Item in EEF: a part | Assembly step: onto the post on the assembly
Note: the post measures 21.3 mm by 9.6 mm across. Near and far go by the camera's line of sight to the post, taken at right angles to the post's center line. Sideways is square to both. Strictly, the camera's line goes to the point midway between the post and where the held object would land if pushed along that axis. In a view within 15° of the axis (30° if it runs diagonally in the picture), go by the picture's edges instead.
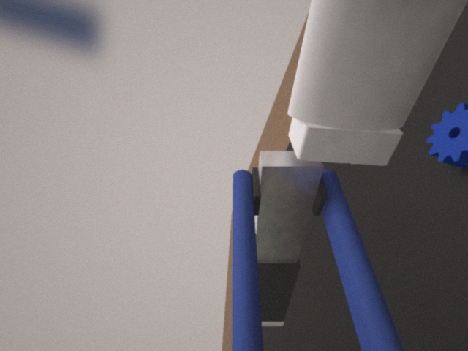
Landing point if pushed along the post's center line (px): [331, 156]
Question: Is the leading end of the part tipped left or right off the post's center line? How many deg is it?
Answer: Left, 3°
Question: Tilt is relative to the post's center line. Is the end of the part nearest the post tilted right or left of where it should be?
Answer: left
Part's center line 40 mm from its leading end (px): [381, 16]
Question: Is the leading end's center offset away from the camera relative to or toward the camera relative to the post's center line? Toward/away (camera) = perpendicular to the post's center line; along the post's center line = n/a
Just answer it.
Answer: Away
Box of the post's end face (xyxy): [259, 151, 323, 166]
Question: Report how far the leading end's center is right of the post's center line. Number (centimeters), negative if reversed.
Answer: +1.4
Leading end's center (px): [334, 149]
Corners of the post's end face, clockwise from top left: [259, 151], [316, 151], [323, 166], [262, 166]
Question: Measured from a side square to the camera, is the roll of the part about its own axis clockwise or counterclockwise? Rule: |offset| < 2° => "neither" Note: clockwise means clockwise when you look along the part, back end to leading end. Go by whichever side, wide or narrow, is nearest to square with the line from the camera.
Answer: Counterclockwise
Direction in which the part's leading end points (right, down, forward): [-0.08, 0.81, 0.59]
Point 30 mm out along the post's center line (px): [305, 72]
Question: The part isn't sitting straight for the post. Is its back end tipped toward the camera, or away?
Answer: Away
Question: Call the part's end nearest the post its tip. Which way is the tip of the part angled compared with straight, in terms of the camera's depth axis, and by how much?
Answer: Toward the camera, 4°
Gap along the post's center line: 0.3 cm
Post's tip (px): [290, 158]
